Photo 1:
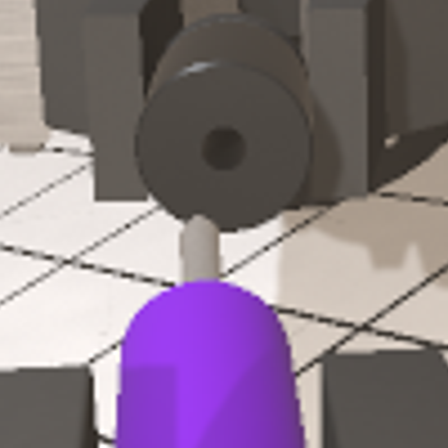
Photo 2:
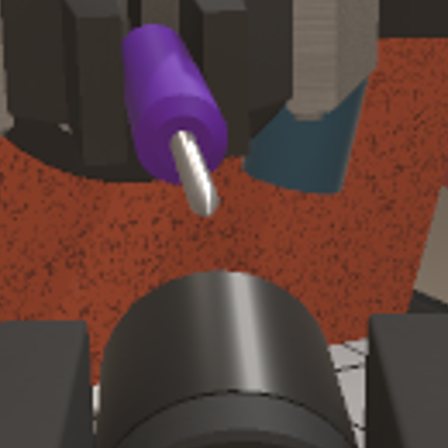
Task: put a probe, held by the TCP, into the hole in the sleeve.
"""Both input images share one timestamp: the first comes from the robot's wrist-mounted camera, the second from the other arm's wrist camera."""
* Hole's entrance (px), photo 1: (223, 149)
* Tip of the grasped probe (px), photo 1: (198, 217)
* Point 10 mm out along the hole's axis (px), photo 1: (219, 180)
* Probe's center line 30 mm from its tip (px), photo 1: (206, 376)
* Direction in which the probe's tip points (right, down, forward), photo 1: [-0.01, -0.39, 0.92]
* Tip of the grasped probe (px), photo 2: (208, 215)
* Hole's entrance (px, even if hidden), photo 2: (216, 376)
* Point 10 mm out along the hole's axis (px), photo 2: (210, 321)
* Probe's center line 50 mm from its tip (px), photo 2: (165, 95)
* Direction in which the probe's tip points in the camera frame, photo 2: [0.12, 0.40, -0.91]
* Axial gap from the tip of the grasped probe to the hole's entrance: 28 mm
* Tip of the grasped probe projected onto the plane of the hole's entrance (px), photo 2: (226, 343)
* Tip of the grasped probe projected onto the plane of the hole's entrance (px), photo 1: (214, 122)
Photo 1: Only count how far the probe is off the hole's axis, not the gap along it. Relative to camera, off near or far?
Near
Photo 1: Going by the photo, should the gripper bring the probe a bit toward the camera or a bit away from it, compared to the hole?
A bit away from the camera, 2 mm.
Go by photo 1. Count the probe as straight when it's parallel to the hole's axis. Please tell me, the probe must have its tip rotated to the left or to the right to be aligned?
To the right.
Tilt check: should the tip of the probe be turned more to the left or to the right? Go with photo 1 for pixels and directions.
right
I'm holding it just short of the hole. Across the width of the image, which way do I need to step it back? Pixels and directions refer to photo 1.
To the right.
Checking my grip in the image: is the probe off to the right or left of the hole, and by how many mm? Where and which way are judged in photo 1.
Left, 1 mm
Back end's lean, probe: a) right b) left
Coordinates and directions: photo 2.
b
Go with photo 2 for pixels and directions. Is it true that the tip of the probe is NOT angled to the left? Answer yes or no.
yes
